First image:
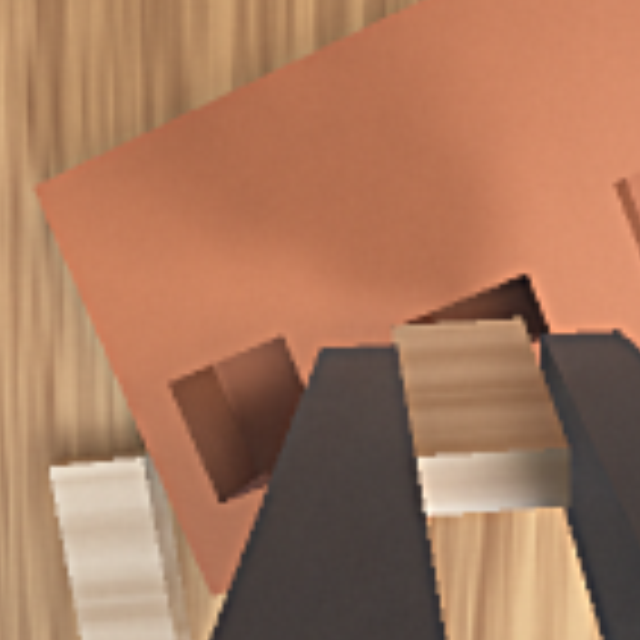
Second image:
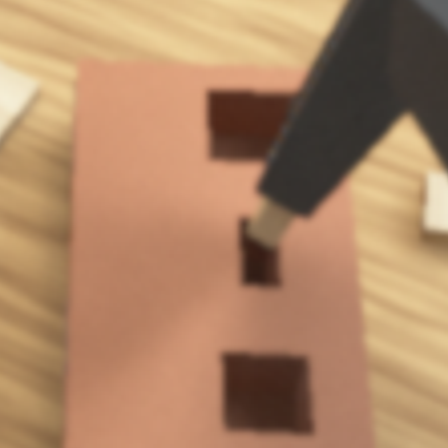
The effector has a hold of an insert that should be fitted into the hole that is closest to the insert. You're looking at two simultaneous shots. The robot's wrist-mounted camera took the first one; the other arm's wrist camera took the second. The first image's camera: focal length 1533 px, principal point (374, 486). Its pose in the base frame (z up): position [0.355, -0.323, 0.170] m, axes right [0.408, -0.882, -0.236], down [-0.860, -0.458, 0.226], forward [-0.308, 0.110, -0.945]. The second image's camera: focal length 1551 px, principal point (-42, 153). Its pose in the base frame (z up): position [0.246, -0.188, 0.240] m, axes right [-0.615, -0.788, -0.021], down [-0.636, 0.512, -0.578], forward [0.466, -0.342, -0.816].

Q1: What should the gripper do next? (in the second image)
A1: Tilt the insert's tail end 15 degrees left and 14 degrees towards the camera, pivoting on its tip. Twist it 22 degrees counterclockwise, as seen from its tail end. Then guide it straight in.

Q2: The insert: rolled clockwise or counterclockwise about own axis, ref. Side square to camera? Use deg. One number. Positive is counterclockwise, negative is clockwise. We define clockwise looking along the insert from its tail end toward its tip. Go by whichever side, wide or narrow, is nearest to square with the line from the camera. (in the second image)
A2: 8

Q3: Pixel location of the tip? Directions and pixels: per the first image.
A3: (457, 347)

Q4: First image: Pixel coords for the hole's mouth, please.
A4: (475, 330)

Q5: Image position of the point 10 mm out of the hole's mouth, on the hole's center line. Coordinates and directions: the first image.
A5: (457, 344)

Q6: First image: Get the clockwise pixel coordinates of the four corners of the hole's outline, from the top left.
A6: (400, 324), (527, 272), (552, 336), (425, 386)

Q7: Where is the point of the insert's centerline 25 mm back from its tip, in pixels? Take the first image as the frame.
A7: (485, 462)

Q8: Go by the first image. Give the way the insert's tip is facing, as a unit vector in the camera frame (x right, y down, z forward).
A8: [-0.04, -0.44, 0.90]

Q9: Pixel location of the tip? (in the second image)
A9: (270, 217)

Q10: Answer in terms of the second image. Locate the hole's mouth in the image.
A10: (259, 251)

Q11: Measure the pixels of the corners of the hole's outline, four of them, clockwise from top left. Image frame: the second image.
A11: (237, 215), (277, 217), (282, 288), (240, 286)

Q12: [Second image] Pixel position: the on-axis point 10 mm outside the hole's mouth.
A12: (268, 218)

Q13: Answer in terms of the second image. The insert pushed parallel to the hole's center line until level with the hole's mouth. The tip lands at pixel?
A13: (261, 251)

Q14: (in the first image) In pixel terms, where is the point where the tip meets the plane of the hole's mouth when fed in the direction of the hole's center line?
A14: (476, 332)
